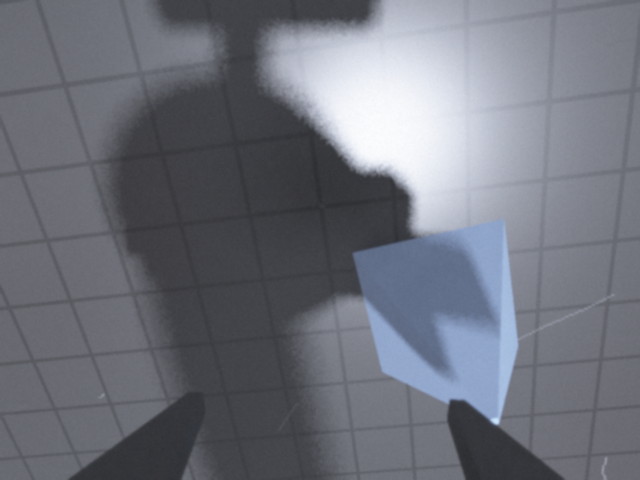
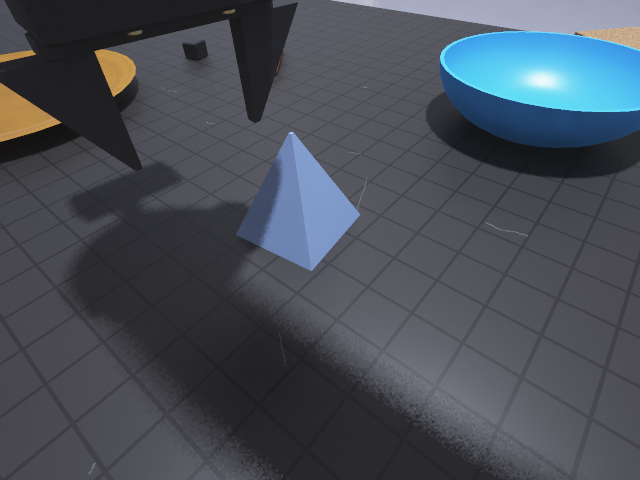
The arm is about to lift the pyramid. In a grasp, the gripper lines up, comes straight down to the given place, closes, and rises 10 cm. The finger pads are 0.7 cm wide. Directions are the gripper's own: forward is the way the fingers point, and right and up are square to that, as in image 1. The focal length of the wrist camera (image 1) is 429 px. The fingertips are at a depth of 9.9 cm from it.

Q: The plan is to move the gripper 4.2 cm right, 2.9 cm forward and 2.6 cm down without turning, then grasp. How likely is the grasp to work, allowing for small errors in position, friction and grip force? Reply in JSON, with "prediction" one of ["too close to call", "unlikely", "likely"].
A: {"prediction": "unlikely"}
